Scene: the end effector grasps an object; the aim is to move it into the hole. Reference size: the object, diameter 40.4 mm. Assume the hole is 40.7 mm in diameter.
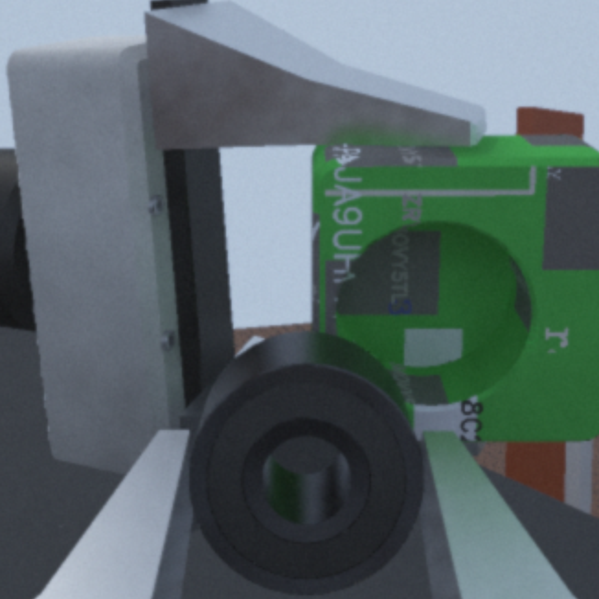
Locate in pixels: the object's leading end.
(305, 435)

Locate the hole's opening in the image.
(434, 318)

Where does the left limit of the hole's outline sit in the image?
(337, 333)

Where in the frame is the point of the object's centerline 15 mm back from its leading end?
(306, 475)

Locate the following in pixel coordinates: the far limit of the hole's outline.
(447, 406)

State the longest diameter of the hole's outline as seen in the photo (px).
197 px

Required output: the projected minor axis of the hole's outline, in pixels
182 px

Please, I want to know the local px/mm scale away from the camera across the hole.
4.5

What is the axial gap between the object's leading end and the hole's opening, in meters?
0.0140 m

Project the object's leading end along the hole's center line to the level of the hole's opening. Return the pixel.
(305, 394)

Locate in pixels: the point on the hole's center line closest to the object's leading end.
(446, 352)

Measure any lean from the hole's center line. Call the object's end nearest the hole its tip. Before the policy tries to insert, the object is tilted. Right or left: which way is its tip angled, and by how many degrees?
Left, 2 degrees

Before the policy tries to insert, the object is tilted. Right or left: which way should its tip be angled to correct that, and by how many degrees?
Right, 2 degrees

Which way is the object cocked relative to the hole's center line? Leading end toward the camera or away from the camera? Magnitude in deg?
Away, 8°

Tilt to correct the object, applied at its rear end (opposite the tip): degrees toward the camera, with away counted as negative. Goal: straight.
-8°

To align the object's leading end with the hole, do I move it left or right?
Right

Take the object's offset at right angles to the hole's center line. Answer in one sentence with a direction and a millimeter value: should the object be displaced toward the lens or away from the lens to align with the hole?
It should be displaced 12.5 mm toward the lens.

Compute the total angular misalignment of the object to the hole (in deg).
9°
